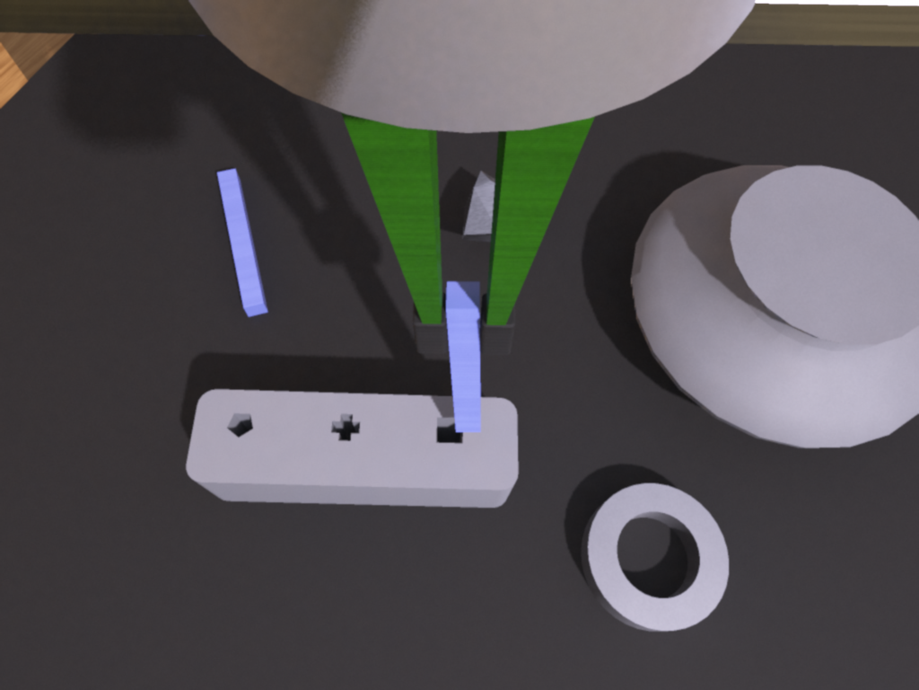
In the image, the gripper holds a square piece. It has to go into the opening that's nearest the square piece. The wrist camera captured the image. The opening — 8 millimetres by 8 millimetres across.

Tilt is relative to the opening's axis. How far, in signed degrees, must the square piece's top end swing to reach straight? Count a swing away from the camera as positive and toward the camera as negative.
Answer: -8°

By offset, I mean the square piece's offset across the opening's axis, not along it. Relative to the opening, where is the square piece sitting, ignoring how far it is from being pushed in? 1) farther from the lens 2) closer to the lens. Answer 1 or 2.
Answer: 1

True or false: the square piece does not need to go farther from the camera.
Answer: True

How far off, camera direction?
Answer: 1.2 mm too far from the camera.

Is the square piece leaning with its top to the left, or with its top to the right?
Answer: Top to the left

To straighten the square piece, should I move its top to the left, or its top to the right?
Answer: Top to the right

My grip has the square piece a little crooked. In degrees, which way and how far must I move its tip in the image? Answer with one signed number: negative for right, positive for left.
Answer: 5°

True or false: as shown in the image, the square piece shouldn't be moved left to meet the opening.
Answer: False

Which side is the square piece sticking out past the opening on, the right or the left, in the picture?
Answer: right
